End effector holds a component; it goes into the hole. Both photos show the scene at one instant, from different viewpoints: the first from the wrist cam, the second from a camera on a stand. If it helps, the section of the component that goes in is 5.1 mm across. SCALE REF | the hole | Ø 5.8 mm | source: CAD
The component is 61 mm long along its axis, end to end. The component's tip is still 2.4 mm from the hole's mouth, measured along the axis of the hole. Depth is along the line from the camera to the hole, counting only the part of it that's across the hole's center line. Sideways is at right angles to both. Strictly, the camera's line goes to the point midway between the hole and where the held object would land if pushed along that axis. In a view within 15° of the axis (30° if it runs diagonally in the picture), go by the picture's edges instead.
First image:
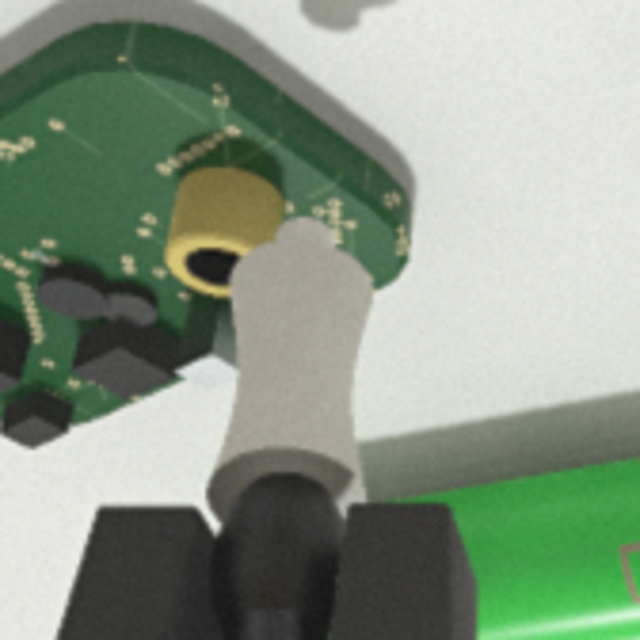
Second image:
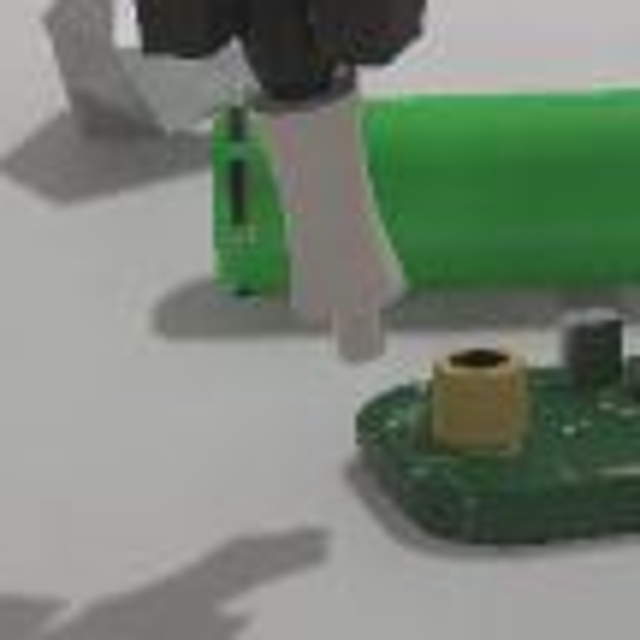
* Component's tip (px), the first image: [306, 238]
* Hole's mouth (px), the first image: [219, 268]
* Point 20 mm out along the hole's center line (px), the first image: [184, 456]
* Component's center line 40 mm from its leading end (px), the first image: [279, 606]
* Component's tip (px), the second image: [362, 352]
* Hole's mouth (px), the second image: [479, 359]
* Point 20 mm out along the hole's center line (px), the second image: [474, 171]
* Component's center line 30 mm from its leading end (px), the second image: [300, 86]
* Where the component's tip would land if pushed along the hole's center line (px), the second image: [363, 375]
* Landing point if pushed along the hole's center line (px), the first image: [309, 216]
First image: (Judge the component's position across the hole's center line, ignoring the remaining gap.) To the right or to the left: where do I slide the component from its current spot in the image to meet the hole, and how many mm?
To the left, 6.9 mm
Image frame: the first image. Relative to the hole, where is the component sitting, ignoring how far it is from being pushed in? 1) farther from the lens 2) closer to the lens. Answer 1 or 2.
2
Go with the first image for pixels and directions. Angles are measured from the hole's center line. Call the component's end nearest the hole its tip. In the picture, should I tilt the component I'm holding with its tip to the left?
No
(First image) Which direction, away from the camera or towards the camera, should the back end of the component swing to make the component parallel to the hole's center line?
Away
